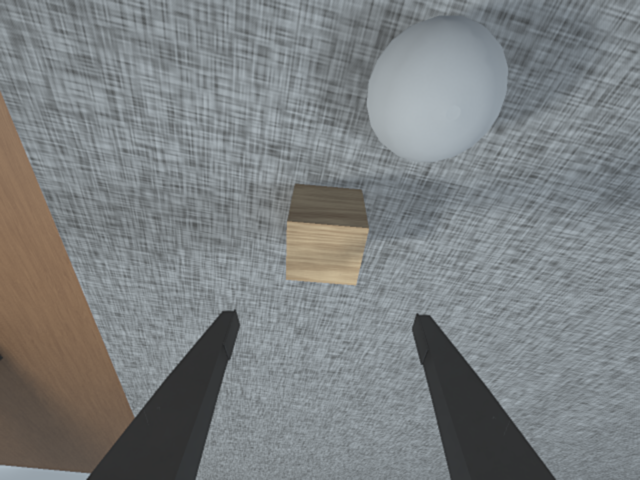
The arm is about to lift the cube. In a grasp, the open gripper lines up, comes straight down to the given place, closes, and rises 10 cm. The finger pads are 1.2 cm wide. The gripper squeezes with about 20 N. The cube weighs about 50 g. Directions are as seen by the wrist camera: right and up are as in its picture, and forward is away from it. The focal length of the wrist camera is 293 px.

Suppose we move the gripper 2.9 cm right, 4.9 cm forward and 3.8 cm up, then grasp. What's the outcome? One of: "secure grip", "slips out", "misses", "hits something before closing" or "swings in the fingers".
hits something before closing

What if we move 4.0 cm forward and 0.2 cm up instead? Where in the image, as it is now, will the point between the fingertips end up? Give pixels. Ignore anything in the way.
(324, 297)

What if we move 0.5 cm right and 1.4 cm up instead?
(335, 288)
